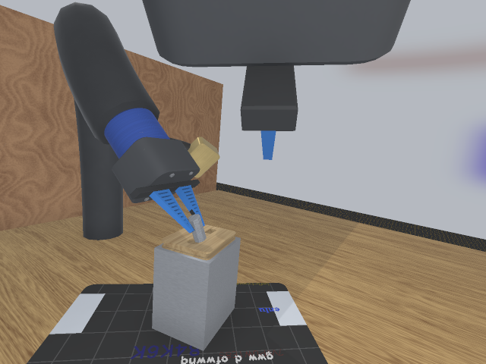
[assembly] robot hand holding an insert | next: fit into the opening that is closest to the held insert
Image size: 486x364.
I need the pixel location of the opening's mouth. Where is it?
(193, 241)
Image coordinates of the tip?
(200, 239)
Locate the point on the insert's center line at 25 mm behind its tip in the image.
(194, 219)
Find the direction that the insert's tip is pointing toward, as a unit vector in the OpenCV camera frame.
[0.17, 0.90, 0.40]
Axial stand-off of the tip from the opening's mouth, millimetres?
5.4 mm
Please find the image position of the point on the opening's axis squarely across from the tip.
(193, 236)
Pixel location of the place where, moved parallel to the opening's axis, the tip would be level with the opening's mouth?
(200, 243)
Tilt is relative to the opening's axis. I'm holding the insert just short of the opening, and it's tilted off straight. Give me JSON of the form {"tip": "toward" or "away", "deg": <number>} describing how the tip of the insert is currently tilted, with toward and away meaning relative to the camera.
{"tip": "away", "deg": 12}
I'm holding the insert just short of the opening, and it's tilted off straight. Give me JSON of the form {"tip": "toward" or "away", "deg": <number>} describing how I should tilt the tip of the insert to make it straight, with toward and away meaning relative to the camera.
{"tip": "toward", "deg": 12}
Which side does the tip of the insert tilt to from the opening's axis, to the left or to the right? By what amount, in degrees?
right, 17 deg
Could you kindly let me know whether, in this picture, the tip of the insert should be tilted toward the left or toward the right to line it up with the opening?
The tip should be tilted toward the left.
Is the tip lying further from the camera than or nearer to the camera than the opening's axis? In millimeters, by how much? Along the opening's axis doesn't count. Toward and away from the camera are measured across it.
Unclear from this view: somewhere between 12.0 mm nearer and 0.0 mm. A closer look or another angle would help.
